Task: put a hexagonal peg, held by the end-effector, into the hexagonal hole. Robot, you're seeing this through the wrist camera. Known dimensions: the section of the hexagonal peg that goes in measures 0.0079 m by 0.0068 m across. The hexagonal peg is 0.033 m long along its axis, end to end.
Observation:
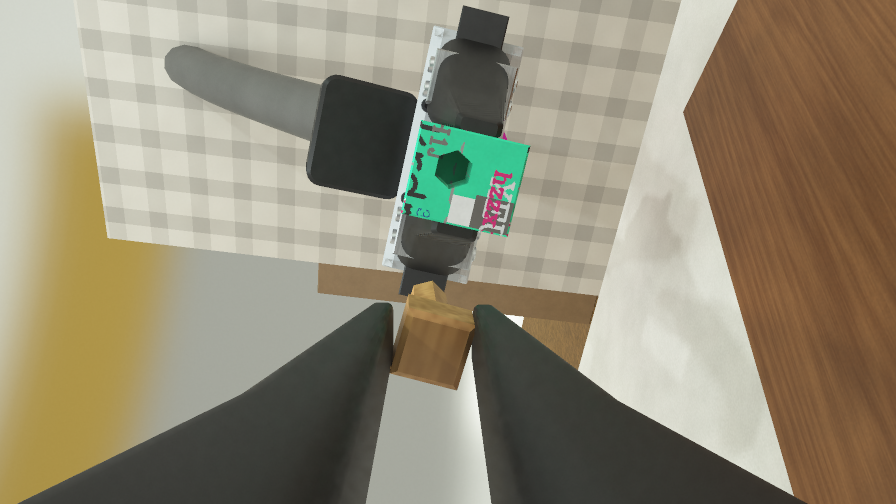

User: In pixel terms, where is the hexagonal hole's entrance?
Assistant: (453, 169)
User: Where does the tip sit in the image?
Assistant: (426, 298)
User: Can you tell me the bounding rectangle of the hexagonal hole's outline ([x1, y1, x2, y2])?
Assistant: [435, 150, 472, 188]
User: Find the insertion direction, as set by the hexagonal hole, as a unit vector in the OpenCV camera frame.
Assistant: [-0.03, -0.19, 0.98]
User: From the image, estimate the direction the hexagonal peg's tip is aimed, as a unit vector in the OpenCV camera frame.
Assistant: [-0.06, -0.18, 0.98]
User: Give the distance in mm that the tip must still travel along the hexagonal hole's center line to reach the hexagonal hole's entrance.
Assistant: Hard to tell when looking along the axis: roughly 0 to 8 mm. A side view would help.
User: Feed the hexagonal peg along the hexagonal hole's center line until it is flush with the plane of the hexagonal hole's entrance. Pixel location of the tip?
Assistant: (427, 293)
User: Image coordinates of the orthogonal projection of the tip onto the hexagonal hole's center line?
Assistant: (454, 170)
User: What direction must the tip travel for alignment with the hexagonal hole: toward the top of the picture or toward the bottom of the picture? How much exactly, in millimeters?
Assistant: 26.1 mm up
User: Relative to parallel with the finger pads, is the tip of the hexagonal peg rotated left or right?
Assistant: Left
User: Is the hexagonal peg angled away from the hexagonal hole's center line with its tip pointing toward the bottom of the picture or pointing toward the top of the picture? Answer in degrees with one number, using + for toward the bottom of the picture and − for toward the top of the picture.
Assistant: 1
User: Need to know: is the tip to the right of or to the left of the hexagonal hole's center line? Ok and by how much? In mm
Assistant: 5.6 mm left
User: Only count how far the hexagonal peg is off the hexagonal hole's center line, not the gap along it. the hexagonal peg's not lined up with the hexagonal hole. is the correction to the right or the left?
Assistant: to the right
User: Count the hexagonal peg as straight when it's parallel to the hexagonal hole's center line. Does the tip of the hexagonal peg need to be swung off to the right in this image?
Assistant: Yes.
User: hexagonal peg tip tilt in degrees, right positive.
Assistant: -2
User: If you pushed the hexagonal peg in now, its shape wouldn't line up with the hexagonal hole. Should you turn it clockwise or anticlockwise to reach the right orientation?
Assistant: Turn it anticlockwise.
